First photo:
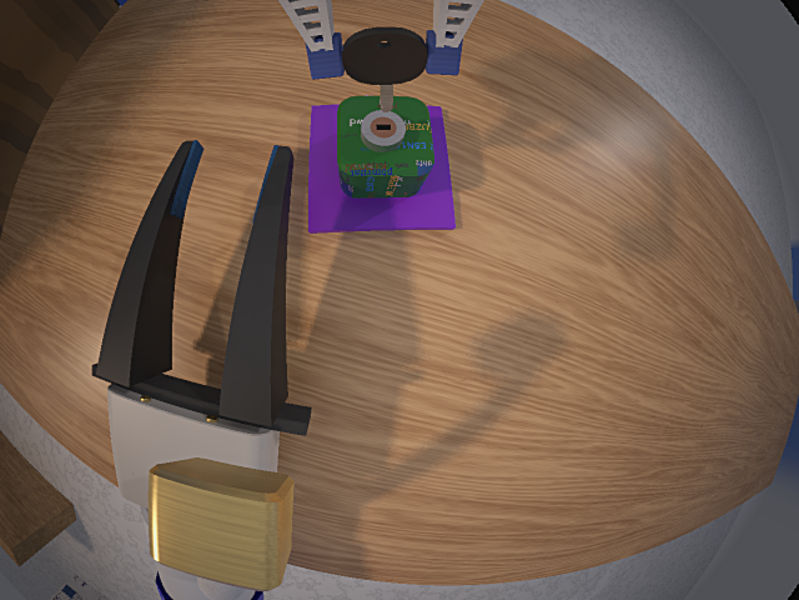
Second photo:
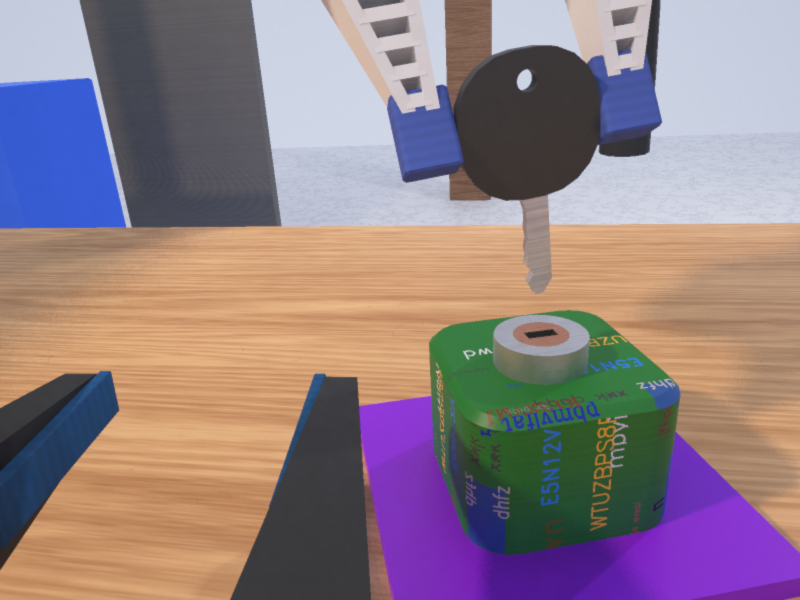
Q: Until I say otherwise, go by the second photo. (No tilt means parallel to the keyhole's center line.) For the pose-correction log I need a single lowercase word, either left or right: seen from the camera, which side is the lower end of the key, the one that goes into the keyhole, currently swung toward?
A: right
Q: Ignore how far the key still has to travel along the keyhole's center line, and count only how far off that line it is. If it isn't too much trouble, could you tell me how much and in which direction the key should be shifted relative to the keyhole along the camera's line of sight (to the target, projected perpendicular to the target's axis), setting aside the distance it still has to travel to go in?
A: 3 mm toward the camera
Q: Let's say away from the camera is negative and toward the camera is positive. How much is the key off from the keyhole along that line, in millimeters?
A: -3 mm
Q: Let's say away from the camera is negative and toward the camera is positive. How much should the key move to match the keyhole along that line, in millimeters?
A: +3 mm
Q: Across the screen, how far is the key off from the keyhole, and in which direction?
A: 1 mm to the left
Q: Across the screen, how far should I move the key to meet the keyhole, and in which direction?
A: 1 mm to the right
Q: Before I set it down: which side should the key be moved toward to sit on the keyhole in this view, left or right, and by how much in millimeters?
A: Right, 1 millimeter
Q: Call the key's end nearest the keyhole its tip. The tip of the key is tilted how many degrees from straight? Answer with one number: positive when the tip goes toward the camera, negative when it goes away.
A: -5°
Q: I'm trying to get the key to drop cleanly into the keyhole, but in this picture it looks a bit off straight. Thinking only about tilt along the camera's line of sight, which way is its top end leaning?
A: Toward the camera
